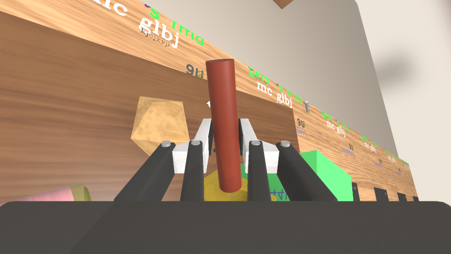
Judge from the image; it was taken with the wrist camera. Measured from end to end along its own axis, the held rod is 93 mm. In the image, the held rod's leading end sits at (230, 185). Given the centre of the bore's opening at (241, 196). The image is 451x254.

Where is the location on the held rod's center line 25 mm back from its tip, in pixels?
(228, 157)
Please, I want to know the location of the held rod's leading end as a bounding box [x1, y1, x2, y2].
[219, 178, 241, 192]
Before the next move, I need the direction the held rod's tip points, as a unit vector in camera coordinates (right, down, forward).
[0.08, 0.92, 0.38]
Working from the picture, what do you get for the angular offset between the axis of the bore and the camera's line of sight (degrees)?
46
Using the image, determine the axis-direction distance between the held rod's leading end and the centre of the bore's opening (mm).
2.8
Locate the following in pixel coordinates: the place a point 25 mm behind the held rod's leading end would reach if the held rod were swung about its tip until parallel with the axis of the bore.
(232, 158)
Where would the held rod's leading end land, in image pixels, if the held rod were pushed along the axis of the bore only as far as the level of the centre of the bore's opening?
(230, 188)
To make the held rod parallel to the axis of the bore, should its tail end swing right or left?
Right
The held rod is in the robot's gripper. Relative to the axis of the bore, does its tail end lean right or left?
Left
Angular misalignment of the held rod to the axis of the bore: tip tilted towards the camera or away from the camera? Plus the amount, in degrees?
3 degrees towards
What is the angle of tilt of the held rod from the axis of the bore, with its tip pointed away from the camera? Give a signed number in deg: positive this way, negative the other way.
-3
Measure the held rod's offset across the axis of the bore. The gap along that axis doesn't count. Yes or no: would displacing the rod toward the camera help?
Yes
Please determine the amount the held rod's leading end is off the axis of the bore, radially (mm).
11.8
